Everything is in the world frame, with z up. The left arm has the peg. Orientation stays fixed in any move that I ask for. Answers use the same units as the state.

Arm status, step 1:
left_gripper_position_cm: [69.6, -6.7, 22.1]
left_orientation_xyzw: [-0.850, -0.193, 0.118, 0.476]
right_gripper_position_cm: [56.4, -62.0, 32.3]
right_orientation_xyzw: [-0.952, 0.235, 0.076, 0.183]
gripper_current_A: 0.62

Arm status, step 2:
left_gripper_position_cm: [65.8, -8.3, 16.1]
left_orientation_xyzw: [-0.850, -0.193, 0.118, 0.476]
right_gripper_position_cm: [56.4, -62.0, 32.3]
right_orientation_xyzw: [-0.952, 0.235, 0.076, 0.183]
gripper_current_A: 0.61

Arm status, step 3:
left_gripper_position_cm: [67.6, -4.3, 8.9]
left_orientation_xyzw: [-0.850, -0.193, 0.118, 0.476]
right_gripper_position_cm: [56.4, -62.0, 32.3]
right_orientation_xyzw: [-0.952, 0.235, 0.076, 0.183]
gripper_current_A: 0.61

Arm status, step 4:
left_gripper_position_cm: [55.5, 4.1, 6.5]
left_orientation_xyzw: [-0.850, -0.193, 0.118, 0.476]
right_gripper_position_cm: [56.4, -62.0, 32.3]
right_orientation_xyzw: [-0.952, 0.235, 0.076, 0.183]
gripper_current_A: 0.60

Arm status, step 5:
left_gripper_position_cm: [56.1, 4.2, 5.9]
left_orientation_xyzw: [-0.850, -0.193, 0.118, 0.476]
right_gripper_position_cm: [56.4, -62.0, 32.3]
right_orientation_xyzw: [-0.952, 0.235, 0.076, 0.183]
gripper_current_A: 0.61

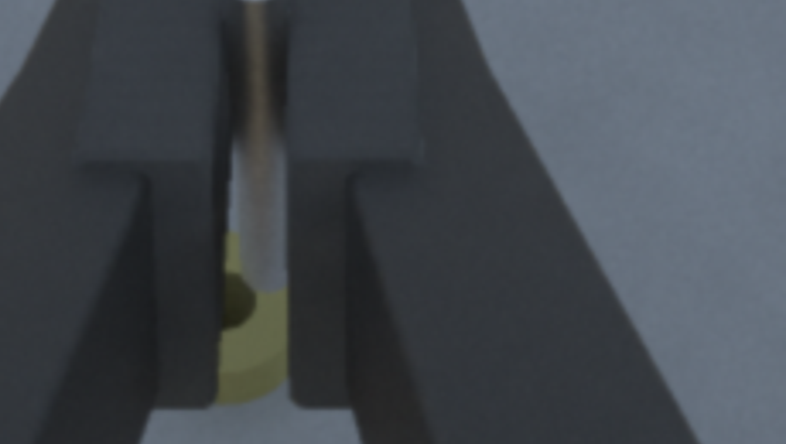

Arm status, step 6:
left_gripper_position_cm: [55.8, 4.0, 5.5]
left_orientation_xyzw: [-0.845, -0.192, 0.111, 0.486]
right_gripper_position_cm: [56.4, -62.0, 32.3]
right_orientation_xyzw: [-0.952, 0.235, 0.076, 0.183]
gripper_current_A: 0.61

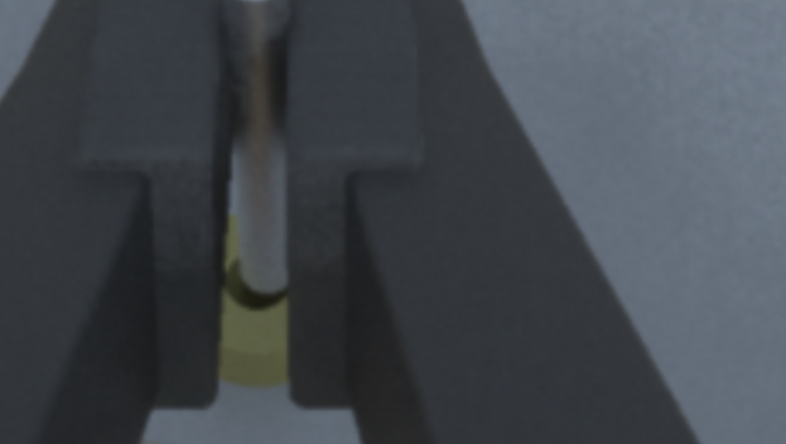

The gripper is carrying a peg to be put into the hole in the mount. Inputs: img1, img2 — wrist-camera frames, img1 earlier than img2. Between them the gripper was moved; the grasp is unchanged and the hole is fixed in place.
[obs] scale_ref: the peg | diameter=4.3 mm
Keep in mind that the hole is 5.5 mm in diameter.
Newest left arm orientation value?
[-0.845, -0.192, 0.111, 0.486]
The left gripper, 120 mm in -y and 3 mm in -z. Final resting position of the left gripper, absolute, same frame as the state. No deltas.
[55.8, -8.0, 5.2]
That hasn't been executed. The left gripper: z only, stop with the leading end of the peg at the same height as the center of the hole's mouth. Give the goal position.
[55.8, 4.0, 4.9]
